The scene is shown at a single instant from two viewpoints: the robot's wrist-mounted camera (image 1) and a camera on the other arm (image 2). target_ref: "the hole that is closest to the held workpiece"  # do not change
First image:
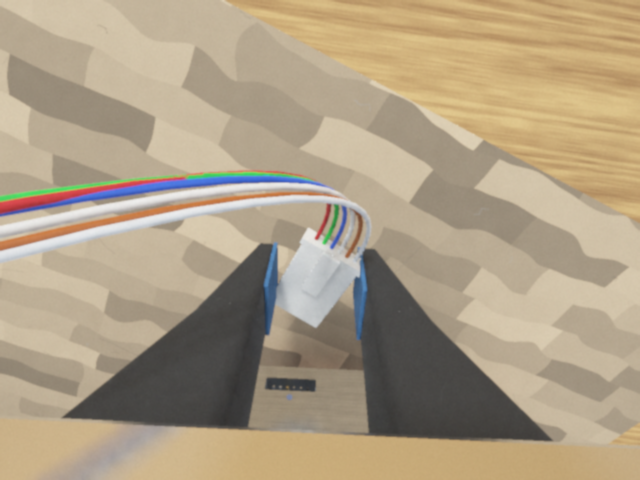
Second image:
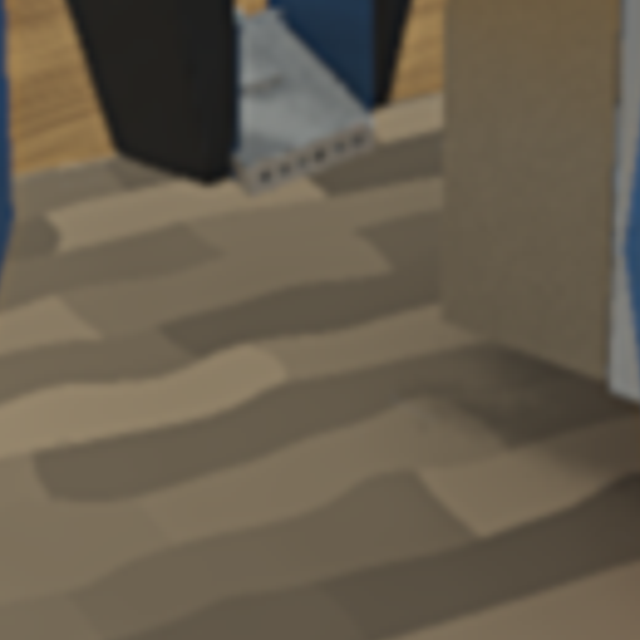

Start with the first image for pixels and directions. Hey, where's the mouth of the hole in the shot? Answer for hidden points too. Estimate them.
(290, 384)

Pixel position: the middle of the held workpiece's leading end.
(294, 309)

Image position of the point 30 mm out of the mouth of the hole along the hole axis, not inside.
(291, 322)

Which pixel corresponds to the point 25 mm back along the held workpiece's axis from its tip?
(327, 260)

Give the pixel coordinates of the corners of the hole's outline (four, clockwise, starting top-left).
(266, 377), (316, 379), (315, 391), (264, 389)

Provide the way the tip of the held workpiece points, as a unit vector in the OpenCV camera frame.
[-0.43, 0.67, 0.61]

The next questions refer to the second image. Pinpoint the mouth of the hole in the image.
(528, 205)

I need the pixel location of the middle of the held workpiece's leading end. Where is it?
(311, 158)

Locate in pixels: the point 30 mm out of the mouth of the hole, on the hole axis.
(325, 142)

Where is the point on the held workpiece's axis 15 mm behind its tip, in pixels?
(260, 100)

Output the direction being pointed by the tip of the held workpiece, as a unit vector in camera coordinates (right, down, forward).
[0.45, 0.43, -0.78]

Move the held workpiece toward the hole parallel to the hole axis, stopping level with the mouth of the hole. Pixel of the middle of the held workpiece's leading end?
(531, 229)

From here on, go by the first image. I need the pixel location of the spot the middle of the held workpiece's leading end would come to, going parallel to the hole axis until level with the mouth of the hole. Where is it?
(293, 377)

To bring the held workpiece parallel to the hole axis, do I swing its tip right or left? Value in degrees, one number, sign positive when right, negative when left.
22.0

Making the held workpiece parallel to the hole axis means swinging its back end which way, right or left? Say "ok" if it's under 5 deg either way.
left

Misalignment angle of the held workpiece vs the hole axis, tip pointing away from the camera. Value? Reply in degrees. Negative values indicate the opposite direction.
12.4

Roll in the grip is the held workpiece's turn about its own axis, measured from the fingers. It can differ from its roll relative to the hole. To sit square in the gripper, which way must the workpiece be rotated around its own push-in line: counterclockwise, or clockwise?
It must be rotated counterclockwise, by 15.8 degrees.

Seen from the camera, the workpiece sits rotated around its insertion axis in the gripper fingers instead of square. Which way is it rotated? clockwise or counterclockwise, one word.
clockwise

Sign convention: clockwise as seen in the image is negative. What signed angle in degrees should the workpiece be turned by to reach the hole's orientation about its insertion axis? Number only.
13.6

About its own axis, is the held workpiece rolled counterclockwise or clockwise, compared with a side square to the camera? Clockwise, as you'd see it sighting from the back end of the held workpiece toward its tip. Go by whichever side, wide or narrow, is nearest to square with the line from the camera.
counterclockwise

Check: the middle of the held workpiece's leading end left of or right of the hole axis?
right

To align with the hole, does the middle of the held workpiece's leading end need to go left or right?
left

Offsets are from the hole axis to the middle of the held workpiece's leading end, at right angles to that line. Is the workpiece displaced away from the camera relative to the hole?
Yes
